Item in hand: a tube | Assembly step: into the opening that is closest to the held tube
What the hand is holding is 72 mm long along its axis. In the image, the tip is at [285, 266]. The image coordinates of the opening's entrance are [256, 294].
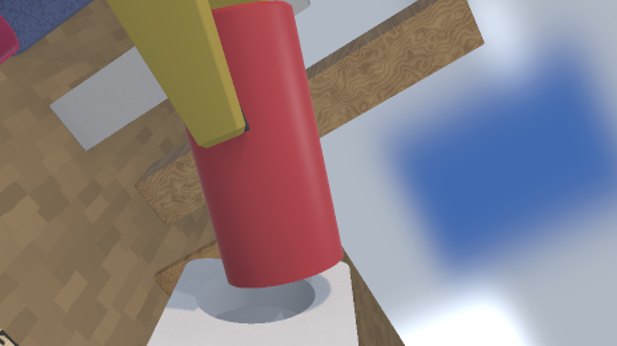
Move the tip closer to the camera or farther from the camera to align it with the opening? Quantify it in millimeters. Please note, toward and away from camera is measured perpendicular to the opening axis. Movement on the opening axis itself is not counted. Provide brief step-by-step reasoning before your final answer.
Tip at [285, 266], opening at [256, 294]
Gap along the axis ≈ 9.0 mm
Pushed straight in, it lands at [285, 292]
Its miss has a component of 1.4 px farther from the camera
Scale that way ≈ 1.44 px/mm
Offset = 1.4 / 1.44 = 1.0 mm
Answer: closer, 1.0 mm
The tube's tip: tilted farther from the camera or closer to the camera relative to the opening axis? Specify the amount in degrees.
closer, 9°
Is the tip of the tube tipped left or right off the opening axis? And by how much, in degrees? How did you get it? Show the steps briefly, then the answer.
Tip at [285, 266]
50 mm back along its center line: [245, 99]
If it were straight, that would be at [283, 98]
The difference has a component of 38.5 px left
At about 3.64 px/mm, that's 38.5 / 3.64 = 10.6 mm
Its rear end leans asin(10.6 / 50) = 12° that way, so its tip points right
Answer: right, 12°
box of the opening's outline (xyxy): [195, 269, 314, 323]
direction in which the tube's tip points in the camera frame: [0.20, 0.93, 0.32]
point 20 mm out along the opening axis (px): [254, 234]
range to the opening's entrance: 18.6 cm
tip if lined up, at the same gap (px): [255, 267]
